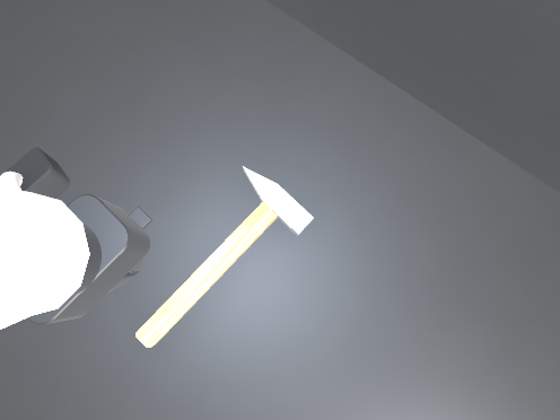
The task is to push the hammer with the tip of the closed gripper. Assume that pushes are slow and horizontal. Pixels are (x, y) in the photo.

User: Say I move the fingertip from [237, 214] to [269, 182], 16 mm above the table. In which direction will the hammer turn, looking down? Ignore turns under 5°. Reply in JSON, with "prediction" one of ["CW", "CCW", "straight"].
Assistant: {"prediction": "CW"}
